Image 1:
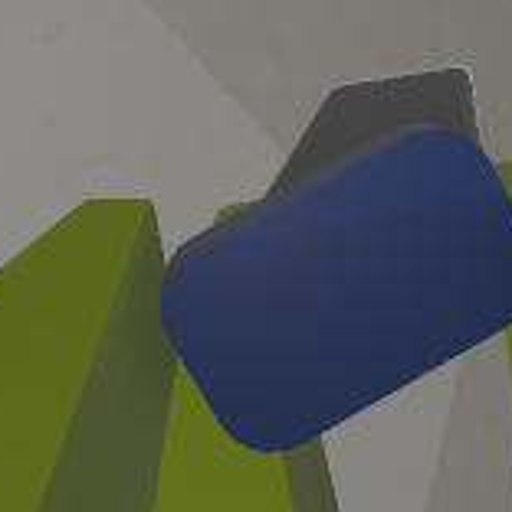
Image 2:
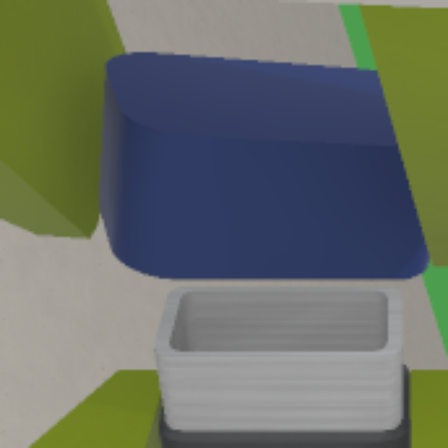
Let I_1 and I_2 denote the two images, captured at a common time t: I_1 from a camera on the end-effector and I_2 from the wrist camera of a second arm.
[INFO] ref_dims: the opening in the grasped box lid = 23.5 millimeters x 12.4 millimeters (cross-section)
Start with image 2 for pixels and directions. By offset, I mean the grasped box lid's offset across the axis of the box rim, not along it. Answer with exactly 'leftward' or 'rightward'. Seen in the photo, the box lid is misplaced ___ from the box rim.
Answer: leftward
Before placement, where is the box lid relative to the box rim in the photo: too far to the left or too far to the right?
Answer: It's too far to the left.
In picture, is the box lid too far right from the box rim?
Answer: No
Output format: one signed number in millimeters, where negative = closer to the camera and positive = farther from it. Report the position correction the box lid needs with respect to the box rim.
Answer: -3.6
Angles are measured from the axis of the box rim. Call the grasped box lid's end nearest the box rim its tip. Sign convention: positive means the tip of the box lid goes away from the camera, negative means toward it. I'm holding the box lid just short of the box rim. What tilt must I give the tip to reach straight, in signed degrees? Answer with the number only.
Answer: 4
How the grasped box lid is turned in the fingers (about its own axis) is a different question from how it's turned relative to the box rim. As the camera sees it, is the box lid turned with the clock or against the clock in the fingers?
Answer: against
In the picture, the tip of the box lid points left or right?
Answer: left
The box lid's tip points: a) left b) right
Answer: a
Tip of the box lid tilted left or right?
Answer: Left
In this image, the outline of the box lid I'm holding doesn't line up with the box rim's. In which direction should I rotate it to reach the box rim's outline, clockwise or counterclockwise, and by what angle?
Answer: Clockwise, 19°.
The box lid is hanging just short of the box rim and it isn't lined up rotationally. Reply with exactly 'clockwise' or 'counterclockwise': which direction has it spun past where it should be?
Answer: counterclockwise
